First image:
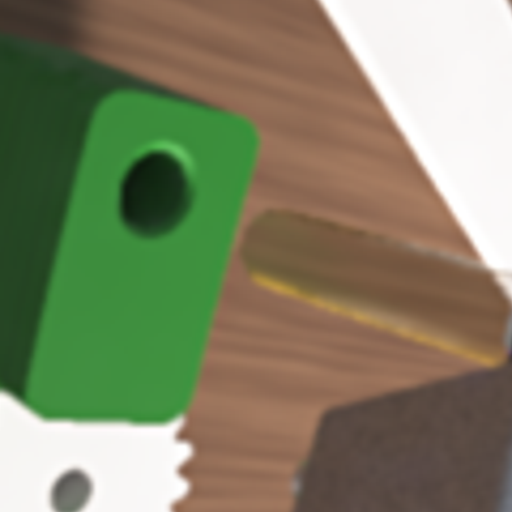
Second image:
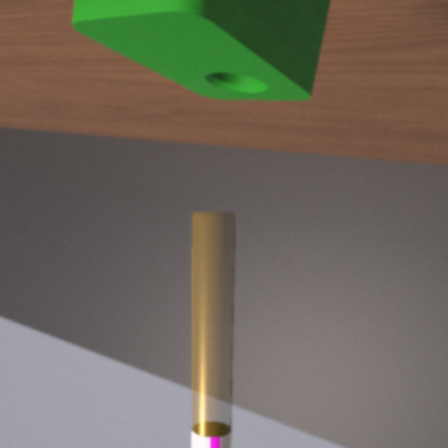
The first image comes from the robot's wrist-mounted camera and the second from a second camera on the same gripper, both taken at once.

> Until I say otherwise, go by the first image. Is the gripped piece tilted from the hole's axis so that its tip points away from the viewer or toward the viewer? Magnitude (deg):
Away, 8.6°
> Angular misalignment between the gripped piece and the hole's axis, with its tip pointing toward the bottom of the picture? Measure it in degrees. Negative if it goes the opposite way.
4.3
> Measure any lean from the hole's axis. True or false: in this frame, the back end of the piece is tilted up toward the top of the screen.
True
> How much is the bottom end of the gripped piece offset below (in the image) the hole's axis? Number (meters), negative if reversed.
0.000
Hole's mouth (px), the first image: (157, 191)
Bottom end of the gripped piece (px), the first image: (271, 246)
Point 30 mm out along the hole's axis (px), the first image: (298, 259)
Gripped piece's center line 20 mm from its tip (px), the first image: (369, 276)
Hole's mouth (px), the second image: (236, 83)
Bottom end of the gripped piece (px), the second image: (213, 212)
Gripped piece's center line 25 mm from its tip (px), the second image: (212, 331)
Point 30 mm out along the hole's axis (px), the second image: (209, 238)
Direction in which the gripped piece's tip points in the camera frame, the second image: [0.00, -0.97, -0.24]
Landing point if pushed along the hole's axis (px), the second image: (235, 83)
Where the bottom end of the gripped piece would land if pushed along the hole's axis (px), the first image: (157, 191)
